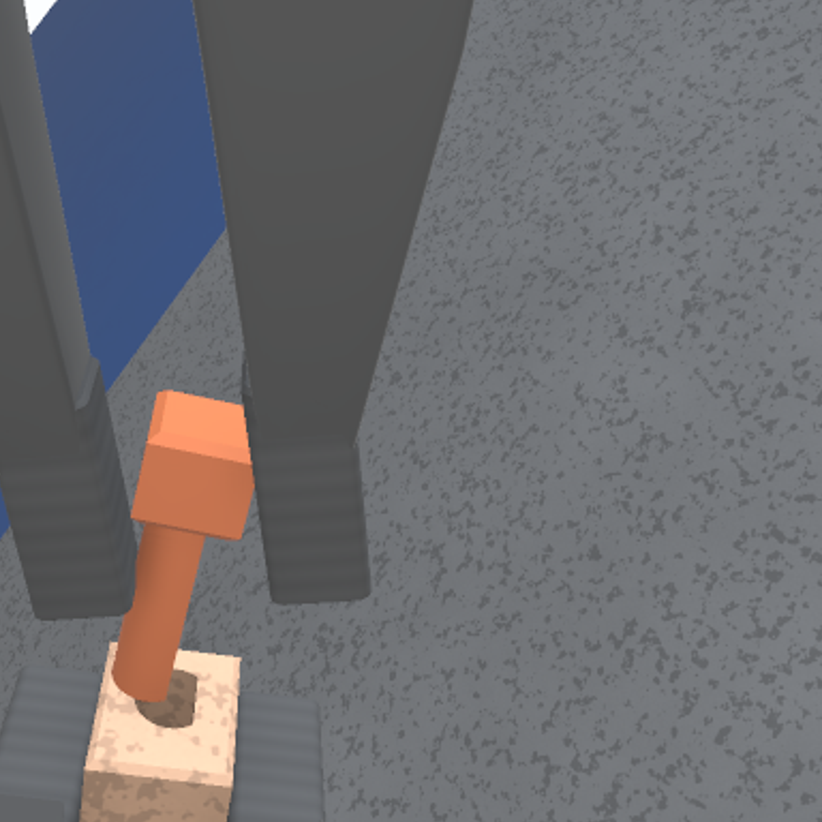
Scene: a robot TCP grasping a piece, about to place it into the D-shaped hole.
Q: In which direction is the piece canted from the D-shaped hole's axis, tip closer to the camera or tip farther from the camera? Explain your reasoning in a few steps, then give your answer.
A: Tip at (146, 679)
30 mm back along its center line: (205, 433)
If it were straight, that would be at (174, 446)
The difference has a component of 19.2 px farther from the camera
At about 5.94 px/mm, that's 19.2 / 5.94 = 3.2 mm
Its tail end leans asin(3.2 / 30) = 6° that way, so its tip points closer to the camera
Answer: closer
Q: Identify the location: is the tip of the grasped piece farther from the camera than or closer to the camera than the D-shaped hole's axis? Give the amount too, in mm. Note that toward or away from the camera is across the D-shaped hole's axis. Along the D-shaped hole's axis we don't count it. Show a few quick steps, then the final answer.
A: Tip at (146, 679), D-shaped hole at (172, 697)
Gap along the axis ≈ 1.5 mm
Pushed straight in, it lands at (145, 689)
Its miss has a component of 5.4 px farther from the camera
Scale that way ≈ 7.23 px/mm
Offset = 5.4 / 7.23 = 0.7 mm
Answer: 0.7 mm farther
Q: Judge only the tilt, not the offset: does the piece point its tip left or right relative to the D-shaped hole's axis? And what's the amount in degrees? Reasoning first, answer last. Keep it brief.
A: Tip at (146, 679)
30 mm back along its center line: (205, 433)
If it were straight, that would be at (174, 446)
The difference has a component of 28.4 px right
At about 10.37 px/mm, that's 28.4 / 10.37 = 2.7 mm
Its tail end leans asin(2.7 / 30) = 5° that way, so its tip points left
Answer: 5 degrees left
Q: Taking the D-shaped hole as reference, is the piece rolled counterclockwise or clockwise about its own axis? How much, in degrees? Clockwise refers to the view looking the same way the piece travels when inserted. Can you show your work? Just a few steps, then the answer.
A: Across its tip, its midline runs from (118, 673) to (174, 684)
Matched to the D-shaped hole, that would run from (118, 673) to (174, 684)
So it's rolled about 0°
Answer: 0 degrees
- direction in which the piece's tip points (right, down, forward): [-0.22, 0.92, 0.33]
